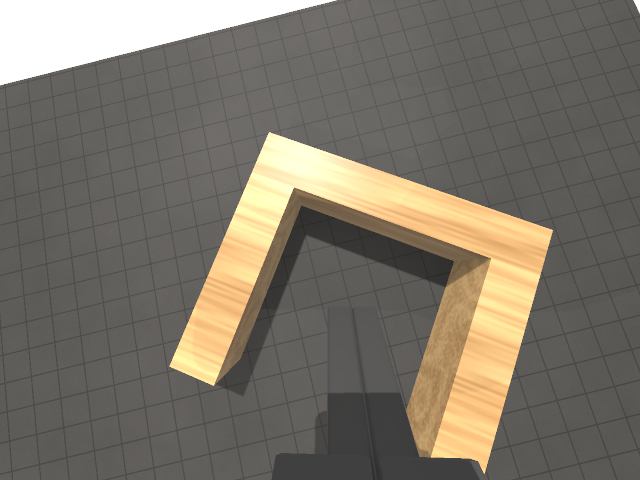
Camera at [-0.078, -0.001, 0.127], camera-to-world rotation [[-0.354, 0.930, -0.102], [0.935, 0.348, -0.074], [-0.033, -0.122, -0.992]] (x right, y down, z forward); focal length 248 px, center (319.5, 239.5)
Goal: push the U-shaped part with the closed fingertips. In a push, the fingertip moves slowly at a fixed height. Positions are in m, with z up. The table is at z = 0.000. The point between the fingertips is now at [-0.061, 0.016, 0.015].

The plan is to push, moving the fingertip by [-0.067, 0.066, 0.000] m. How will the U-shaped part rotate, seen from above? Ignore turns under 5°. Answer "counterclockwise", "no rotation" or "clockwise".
counterclockwise
